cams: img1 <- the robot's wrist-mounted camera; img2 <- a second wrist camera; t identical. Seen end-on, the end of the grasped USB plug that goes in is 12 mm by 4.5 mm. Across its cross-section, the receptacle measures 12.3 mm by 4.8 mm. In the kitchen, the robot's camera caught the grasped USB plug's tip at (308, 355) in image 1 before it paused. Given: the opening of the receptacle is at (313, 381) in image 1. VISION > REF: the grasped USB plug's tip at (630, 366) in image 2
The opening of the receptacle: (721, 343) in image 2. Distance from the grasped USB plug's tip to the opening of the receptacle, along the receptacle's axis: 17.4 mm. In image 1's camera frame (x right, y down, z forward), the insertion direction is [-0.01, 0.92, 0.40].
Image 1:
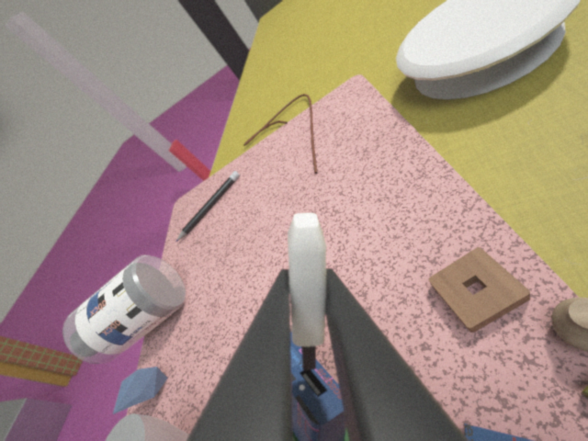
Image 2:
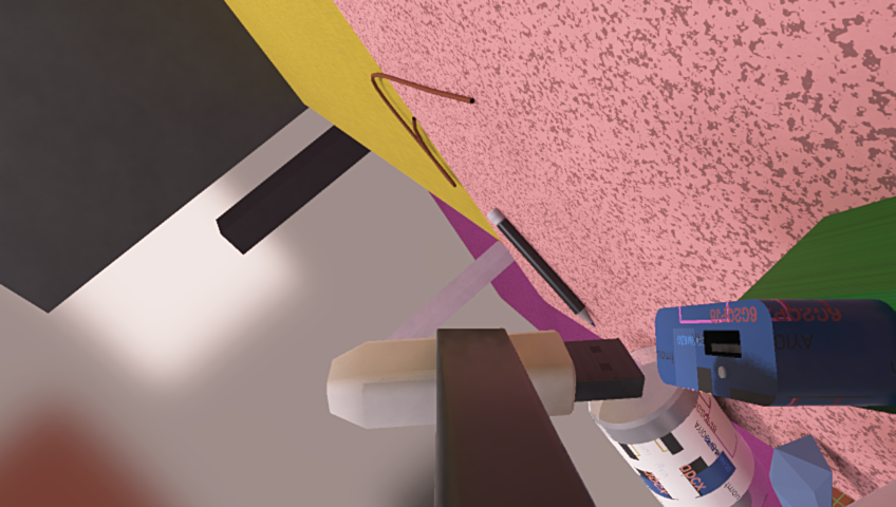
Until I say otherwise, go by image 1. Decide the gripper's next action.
Swing the grasped USB plug's rear end 2° right and 2° away from the camera, pivoting on its tip. Turn it 32° counterclockwise, as seen from its rear end. Move the grasped USB plug 2.3 mm right and 3.5 mm away from the camera. Then slide it straight in.
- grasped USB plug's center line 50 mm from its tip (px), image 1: (305, 229)
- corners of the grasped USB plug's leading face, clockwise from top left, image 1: (300, 341), (312, 341), (316, 369), (302, 370)
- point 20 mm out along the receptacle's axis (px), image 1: (315, 342)
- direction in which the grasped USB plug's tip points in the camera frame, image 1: [0.03, 0.90, 0.43]
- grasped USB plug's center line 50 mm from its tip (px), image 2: (348, 384)
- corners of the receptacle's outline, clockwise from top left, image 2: (702, 330), (739, 330), (741, 358), (704, 355)
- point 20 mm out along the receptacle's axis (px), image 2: (612, 343)
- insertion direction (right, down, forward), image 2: [1.00, 0.00, 0.03]
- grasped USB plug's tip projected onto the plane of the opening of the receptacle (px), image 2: (726, 365)
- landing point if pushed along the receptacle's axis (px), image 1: (306, 389)
